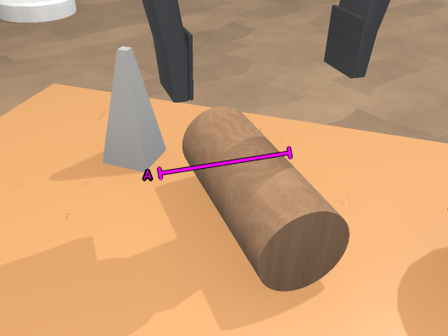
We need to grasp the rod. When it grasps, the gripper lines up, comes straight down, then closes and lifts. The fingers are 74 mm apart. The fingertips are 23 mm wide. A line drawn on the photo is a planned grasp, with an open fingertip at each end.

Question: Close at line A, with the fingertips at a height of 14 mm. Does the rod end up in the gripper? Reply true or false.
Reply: true
